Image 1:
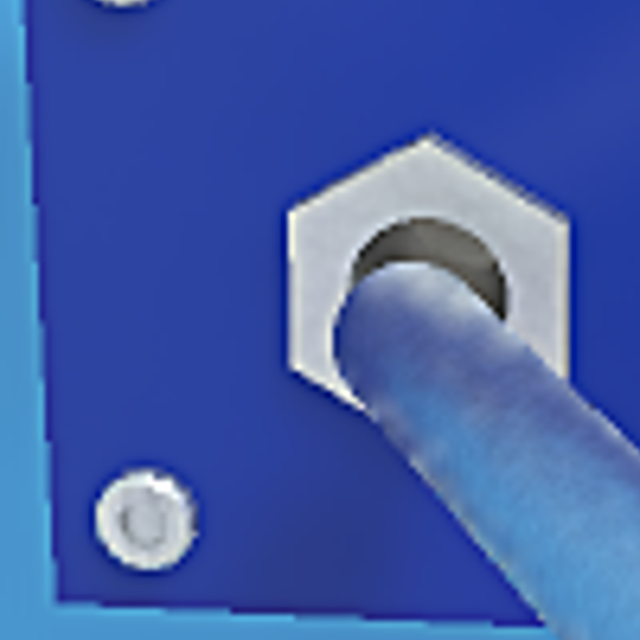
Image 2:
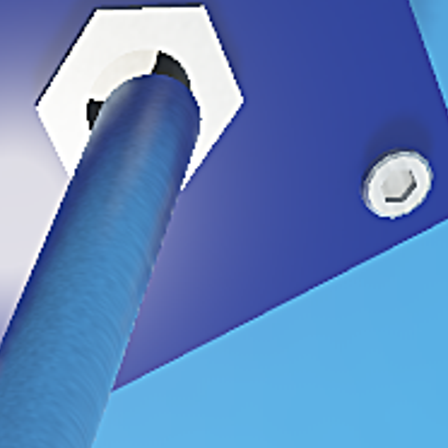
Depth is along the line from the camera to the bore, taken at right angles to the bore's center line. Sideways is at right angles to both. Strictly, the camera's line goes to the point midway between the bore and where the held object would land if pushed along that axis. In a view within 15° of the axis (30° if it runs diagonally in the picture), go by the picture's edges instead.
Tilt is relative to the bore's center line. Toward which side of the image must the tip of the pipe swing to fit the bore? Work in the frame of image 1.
Right
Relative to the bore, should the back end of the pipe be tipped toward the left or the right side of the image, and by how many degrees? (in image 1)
Toward the left side, 17 degrees
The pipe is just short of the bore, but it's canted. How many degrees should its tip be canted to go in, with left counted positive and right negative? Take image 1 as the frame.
-17°
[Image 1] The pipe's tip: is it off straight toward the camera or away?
Away, by 12°.
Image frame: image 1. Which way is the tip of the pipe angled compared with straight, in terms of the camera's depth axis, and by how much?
Away from the camera, 12°
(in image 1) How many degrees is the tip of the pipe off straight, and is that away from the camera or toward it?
12°, away from the camera
